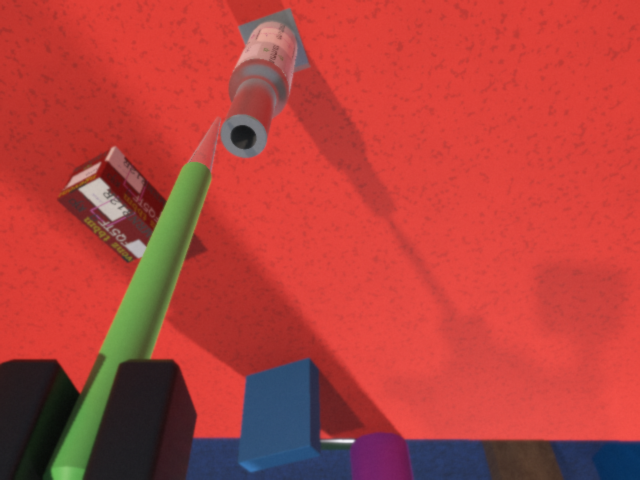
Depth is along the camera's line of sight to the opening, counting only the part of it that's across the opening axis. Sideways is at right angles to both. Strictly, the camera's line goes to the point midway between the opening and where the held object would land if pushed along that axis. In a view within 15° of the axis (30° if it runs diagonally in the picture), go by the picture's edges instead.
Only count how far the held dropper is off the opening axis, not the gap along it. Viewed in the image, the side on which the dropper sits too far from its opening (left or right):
Left

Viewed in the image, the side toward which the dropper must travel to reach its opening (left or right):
Right

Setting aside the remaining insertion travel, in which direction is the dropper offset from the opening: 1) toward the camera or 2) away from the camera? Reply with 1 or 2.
1

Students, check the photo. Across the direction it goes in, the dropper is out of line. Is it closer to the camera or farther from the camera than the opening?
Closer

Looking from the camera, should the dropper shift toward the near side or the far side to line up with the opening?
Far side
